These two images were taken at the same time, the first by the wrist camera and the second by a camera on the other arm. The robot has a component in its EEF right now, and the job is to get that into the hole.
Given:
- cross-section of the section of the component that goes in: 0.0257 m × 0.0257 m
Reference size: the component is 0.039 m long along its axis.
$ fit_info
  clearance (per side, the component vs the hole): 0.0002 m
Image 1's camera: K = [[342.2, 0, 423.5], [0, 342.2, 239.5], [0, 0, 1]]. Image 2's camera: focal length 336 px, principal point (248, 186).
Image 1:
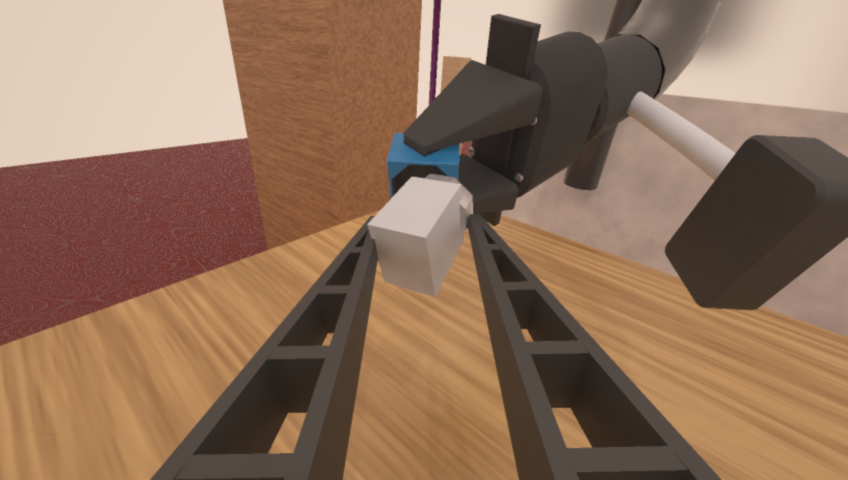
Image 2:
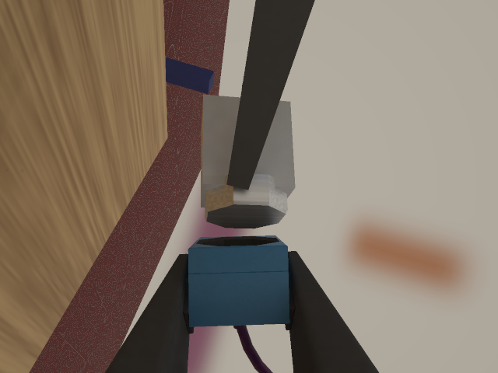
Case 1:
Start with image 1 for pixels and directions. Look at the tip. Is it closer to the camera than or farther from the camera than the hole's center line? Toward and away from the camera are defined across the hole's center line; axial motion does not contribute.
closer
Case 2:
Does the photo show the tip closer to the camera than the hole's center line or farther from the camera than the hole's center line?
closer
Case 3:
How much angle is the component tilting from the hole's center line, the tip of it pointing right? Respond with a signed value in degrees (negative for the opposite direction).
20.6
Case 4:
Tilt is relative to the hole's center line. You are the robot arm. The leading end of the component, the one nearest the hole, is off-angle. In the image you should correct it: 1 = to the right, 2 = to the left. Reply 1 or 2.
2
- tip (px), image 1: (445, 200)
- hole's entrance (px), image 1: (422, 191)
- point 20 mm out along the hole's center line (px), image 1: (418, 221)
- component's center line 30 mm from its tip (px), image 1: (414, 246)
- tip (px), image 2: (245, 217)
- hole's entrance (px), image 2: (238, 240)
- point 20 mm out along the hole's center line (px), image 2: (237, 184)
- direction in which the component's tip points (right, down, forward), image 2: [0.02, 0.92, -0.39]
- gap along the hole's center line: 8 mm
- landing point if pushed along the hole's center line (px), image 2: (245, 244)
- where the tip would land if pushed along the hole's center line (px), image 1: (446, 188)
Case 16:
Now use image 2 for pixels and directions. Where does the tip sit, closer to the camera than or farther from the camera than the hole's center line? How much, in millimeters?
closer, 10 mm
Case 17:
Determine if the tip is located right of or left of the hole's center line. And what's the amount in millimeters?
right, 3 mm
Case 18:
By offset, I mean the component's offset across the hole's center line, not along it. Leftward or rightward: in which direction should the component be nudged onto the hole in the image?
Leftward
